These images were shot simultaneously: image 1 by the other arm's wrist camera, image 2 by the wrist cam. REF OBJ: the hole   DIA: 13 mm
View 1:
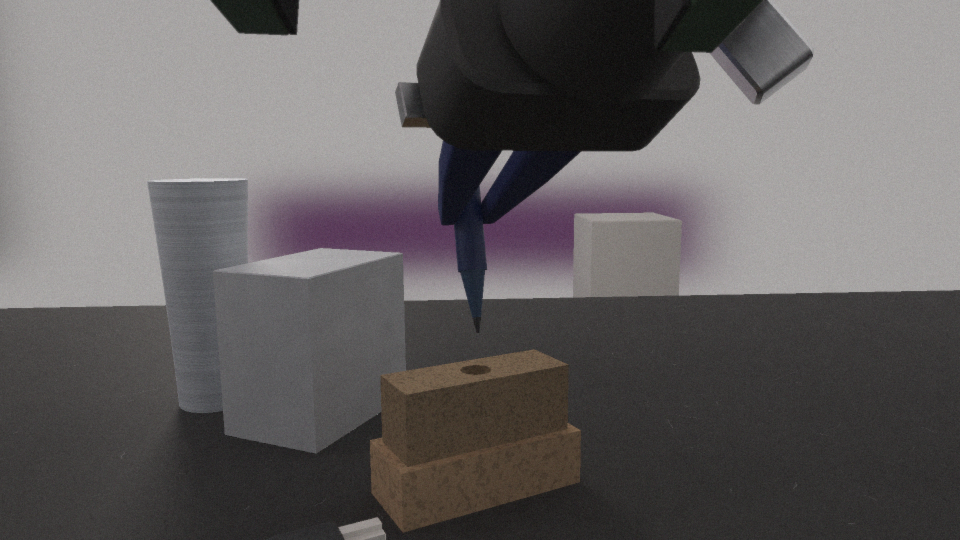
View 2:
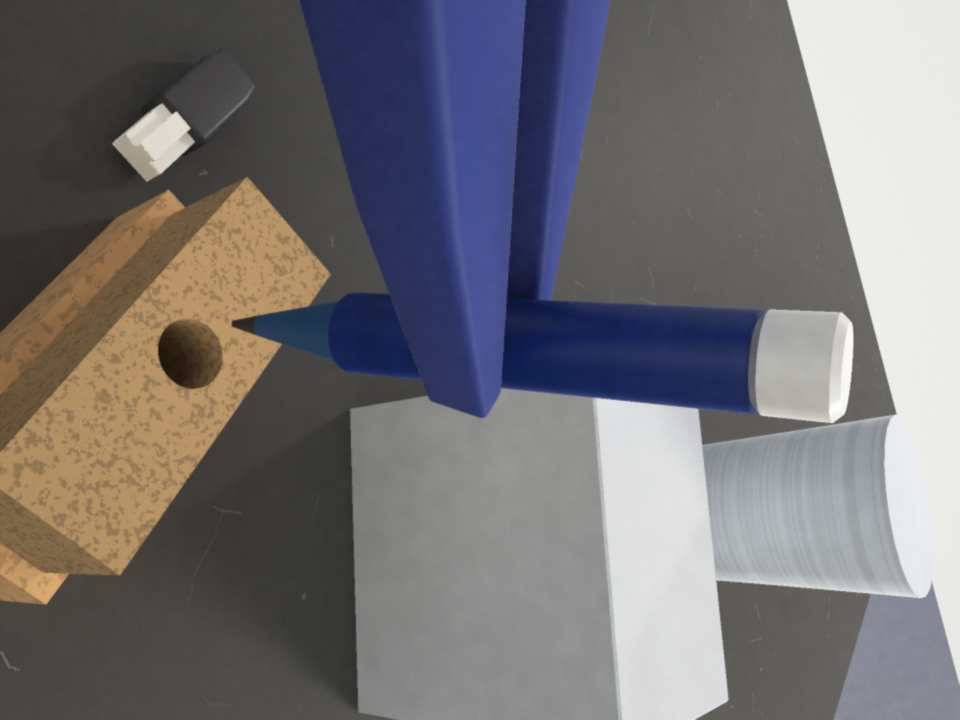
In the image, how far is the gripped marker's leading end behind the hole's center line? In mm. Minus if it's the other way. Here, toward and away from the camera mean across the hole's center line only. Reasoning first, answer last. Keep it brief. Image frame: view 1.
View 1: leading end at [478, 332], hole at [475, 369]
View 2: leading end at [234, 323], hole at [191, 353]
Let g be the gap along the axis, d the offset away from view 1's camera, and s the offset to the right in view 1
s ≈ 1.0 mm
In view 1 it looks 14.9 mm out along the axis: 0.95 g + 0.31 d = 14.9
In view 2 it looks -2.8 mm across the axis (down is positive): 1.0 d + 0.07 s = -2.8
Solving: g = 16.6 mm, d = -2.9 mm
=> -2.9
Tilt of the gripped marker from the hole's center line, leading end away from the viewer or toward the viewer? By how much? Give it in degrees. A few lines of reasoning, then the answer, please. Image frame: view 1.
If it were straight, the gripped marker would be seen about 75° from end-on
It's seen about 90° from end-on
Its tail end leans 90 - 75 = 15° away from the viewer, so its leading end points toward the viewer
=> 15° toward
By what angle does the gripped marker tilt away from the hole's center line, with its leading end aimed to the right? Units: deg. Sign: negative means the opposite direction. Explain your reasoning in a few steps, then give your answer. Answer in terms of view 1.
Leading end at [478, 332]
50 mm back along its center line: [467, 212]
If it were straight, that would be at [477, 210]
The difference has a component of 9.8 px to the left
At about 2.46 px/mm, that's 9.8 / 2.46 = 4.0 mm
Its tail end leans asin(4.0 / 50) = 5° that way, so its leading end points to the right
=> 5
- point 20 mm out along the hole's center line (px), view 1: [475, 323]
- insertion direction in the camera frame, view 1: [0.01, 0.99, 0.17]
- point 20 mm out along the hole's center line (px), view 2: [256, 334]
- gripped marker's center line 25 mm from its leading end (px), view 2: [351, 332]
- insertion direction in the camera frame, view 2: [-0.77, 0.15, 0.63]
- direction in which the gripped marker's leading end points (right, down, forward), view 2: [-0.86, -0.07, 0.50]
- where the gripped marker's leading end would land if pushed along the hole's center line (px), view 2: [180, 340]
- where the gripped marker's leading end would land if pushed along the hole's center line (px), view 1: [478, 371]
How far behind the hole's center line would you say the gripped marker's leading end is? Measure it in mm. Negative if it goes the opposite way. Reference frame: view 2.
-1.2
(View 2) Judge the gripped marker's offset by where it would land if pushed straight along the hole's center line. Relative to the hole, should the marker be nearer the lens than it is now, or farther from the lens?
Farther
